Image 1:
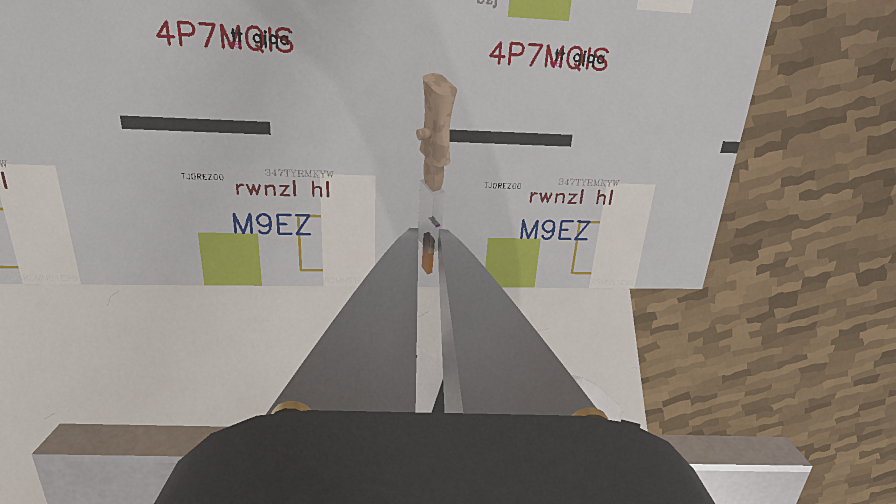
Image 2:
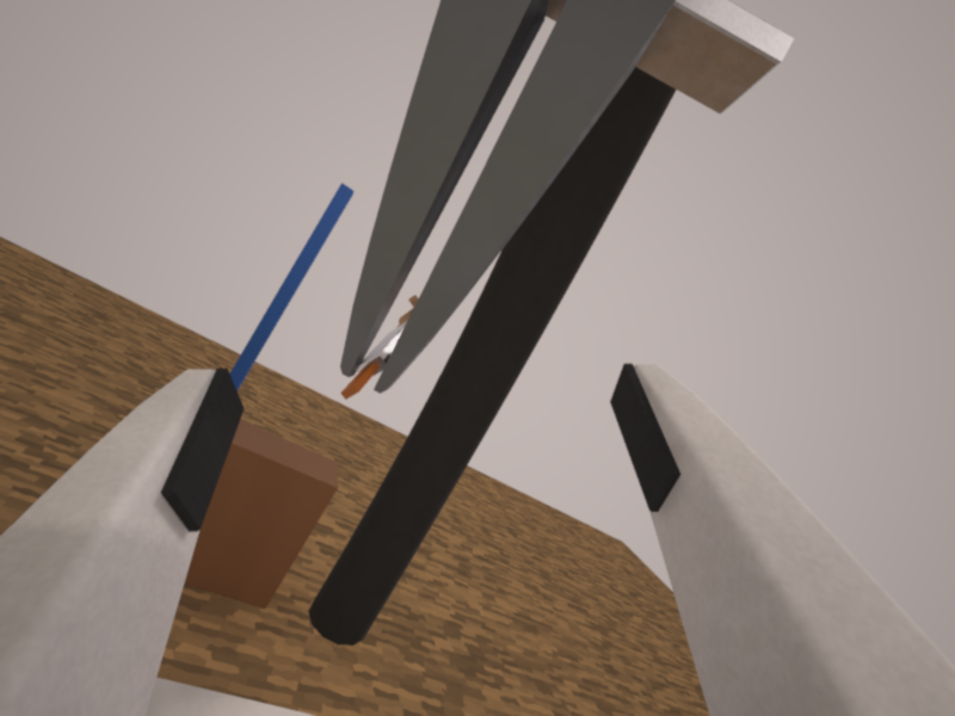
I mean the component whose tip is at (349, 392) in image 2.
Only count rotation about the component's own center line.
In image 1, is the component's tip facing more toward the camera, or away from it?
away

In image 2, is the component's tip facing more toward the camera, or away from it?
toward

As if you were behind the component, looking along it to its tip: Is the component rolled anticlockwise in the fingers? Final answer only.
yes
